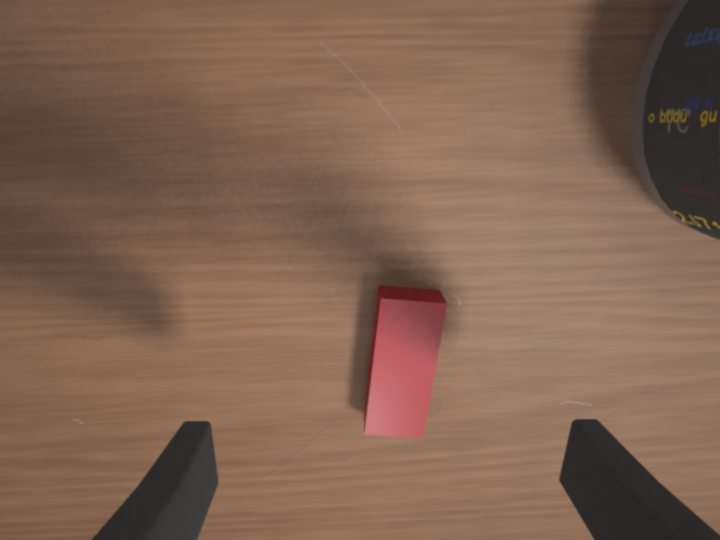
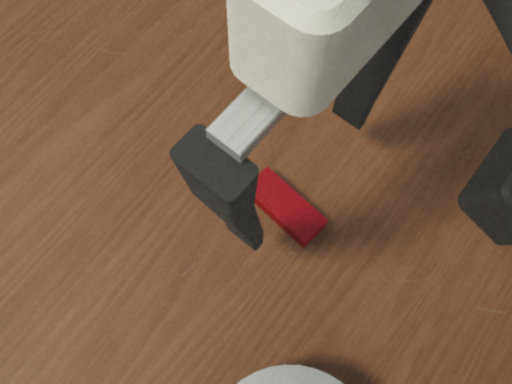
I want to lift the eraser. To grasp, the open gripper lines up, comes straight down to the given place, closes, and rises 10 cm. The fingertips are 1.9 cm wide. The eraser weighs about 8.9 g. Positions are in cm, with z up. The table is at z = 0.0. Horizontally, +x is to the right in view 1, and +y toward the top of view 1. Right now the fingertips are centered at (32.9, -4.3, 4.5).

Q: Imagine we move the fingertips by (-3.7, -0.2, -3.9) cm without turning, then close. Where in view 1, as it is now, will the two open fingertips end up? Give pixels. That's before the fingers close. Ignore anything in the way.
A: (140, 371) and (396, 370)

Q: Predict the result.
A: A finger hits the eraser on the way in.
